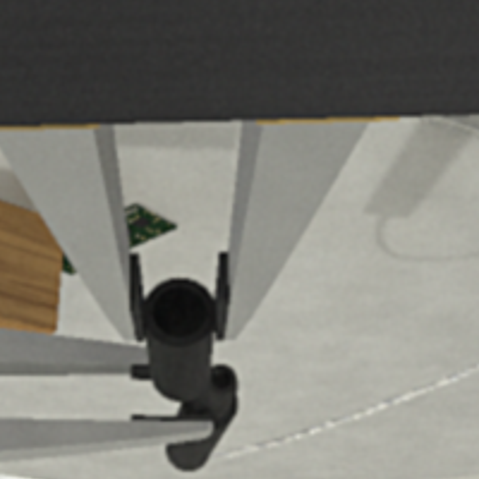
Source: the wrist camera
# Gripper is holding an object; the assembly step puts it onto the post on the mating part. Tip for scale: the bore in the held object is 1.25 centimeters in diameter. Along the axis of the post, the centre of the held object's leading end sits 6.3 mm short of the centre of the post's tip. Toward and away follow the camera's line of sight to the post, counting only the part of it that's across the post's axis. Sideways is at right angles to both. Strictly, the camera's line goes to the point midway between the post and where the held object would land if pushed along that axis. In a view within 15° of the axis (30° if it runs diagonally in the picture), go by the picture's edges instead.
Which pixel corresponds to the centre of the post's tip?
(221, 379)
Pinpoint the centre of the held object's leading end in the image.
(180, 373)
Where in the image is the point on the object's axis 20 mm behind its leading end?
(180, 352)
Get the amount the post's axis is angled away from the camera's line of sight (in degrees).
18
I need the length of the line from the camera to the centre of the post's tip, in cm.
23.9 cm
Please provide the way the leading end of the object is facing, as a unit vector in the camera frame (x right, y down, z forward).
[0.05, 0.30, 0.95]
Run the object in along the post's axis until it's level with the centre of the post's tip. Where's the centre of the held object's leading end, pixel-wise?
(178, 380)
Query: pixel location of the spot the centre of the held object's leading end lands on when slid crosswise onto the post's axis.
(224, 372)
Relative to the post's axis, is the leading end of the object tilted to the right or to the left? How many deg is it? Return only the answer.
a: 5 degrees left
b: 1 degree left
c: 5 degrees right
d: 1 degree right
c
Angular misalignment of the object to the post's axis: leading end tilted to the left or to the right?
Right
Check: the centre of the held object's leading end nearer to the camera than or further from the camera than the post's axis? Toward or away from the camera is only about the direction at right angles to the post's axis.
Nearer
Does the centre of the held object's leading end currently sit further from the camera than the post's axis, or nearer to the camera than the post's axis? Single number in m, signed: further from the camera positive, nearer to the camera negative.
-0.0051
